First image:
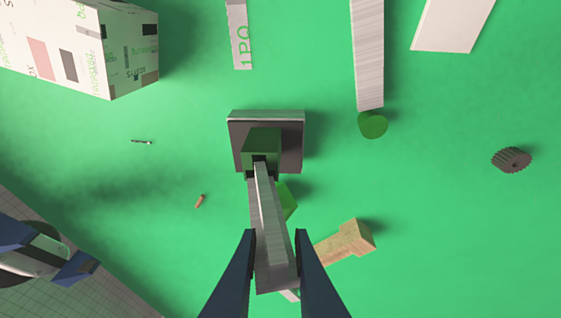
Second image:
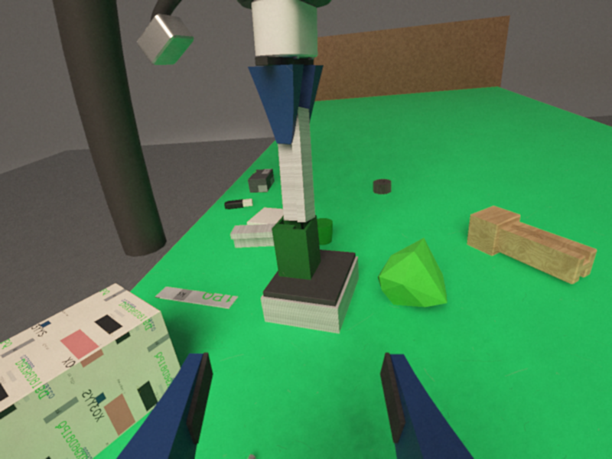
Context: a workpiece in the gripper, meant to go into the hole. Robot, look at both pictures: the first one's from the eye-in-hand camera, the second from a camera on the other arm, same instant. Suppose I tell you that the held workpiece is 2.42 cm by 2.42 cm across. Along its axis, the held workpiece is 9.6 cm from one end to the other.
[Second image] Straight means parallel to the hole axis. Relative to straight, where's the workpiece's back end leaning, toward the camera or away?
It's leaning away from the camera.
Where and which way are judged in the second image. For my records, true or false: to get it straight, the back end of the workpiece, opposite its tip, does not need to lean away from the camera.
True
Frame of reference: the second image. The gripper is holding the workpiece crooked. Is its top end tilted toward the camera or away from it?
away
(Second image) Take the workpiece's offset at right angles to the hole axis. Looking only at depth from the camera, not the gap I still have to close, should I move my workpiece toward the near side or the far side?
Toward the far side.
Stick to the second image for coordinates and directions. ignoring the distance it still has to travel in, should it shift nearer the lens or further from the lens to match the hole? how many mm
further from the lens, 1.6 mm
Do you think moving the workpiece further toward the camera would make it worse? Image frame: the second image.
Yes
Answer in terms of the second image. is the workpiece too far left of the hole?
no
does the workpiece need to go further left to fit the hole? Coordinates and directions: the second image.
yes
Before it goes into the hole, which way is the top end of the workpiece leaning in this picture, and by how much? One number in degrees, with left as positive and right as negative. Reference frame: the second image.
-3°
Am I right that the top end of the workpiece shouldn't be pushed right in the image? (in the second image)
Yes
